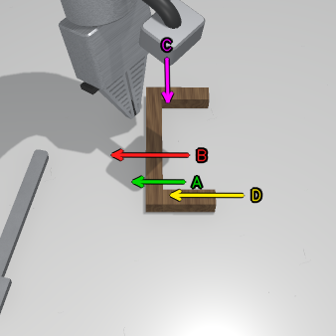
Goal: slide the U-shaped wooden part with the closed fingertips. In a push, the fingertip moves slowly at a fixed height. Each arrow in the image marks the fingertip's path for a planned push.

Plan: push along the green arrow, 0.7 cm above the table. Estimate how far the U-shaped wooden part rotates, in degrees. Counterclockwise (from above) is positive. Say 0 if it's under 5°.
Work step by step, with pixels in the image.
The push goes from [183, 181] to [134, 181].
In the image, it goes mostly left.
The center of mass is at [167, 146].
The push's line passes below the center of mass.
Pushing left, below the center of mass, turns it clockwise.
Answer: -22
